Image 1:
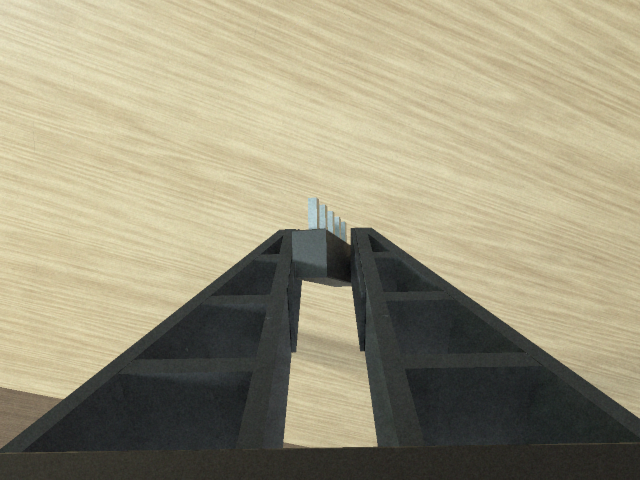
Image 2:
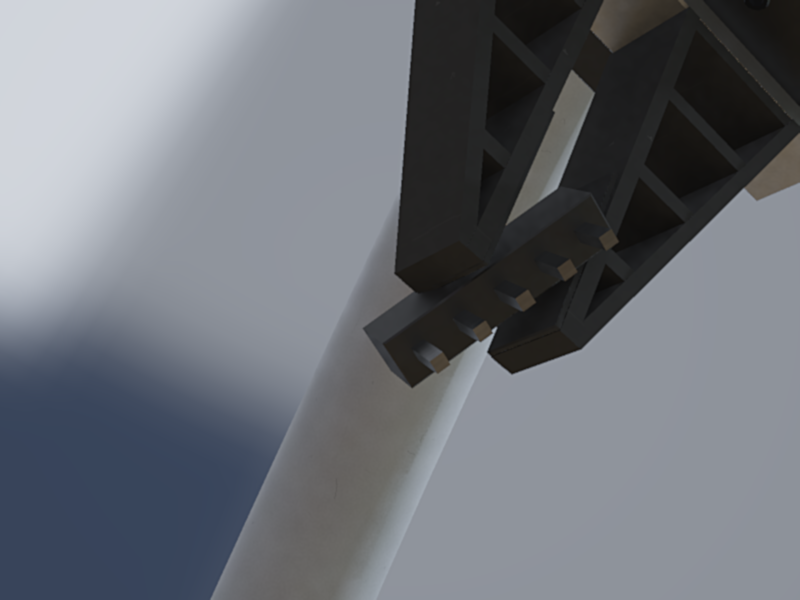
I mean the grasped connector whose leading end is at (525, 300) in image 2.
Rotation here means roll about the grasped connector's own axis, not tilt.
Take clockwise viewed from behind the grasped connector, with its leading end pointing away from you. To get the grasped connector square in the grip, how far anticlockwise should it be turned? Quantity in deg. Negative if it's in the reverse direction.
-16

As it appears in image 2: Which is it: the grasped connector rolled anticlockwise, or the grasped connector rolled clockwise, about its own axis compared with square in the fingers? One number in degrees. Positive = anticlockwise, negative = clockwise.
-16

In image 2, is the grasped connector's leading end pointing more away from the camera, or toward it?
toward

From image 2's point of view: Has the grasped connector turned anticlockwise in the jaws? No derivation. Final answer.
no

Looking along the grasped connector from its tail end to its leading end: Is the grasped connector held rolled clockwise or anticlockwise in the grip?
anticlockwise
